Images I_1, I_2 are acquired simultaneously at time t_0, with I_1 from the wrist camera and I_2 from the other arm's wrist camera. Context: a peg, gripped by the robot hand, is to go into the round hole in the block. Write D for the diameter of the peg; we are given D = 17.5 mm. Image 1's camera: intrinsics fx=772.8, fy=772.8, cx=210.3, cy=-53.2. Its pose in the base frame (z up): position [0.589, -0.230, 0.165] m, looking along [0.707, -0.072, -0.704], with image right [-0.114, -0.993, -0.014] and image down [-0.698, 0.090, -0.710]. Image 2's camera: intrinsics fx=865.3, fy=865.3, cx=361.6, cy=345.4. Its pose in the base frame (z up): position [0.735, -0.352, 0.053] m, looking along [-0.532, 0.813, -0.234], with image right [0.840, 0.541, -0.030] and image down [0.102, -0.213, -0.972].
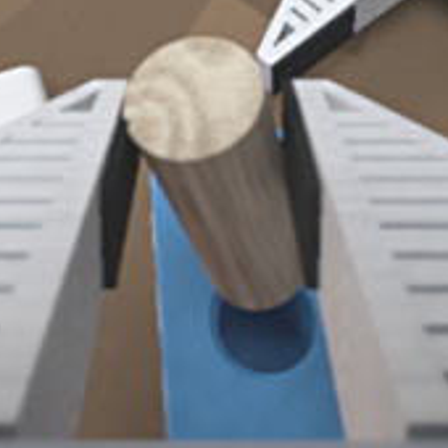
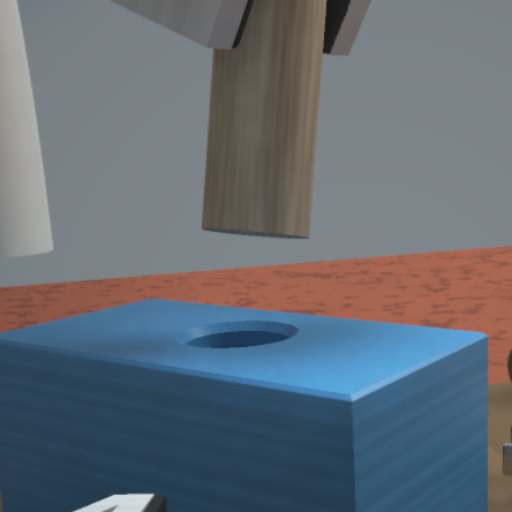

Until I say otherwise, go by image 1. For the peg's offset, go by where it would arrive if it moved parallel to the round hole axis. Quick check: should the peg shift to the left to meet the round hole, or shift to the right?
It should shift to the right.

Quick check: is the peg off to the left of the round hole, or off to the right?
It's off to the left.
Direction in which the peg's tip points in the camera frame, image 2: [-0.08, 0.99, 0.07]

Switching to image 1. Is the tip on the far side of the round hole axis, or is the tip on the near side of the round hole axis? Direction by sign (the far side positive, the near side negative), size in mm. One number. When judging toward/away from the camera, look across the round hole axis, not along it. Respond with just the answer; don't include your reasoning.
3.6

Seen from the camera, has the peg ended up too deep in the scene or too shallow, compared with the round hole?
Too deep
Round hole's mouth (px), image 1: (267, 317)
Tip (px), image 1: (258, 254)

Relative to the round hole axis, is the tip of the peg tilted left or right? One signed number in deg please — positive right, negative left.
11.0

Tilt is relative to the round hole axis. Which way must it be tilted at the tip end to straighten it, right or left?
left
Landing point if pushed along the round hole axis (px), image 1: (255, 294)
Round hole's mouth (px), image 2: (237, 333)
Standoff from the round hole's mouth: 16.8 mm
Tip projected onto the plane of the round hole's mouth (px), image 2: (261, 334)
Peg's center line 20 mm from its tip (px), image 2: (264, 110)

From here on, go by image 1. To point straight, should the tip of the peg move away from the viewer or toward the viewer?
toward
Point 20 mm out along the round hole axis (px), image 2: (229, 214)
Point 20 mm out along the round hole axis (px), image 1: (271, 270)
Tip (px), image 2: (255, 233)

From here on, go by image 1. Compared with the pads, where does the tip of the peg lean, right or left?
Right

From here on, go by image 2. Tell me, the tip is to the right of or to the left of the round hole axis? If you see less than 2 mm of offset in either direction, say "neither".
Right

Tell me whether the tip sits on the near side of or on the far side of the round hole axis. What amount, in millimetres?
1.5 mm to the near side

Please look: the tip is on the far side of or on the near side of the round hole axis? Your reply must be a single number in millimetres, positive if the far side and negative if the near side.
-1.5
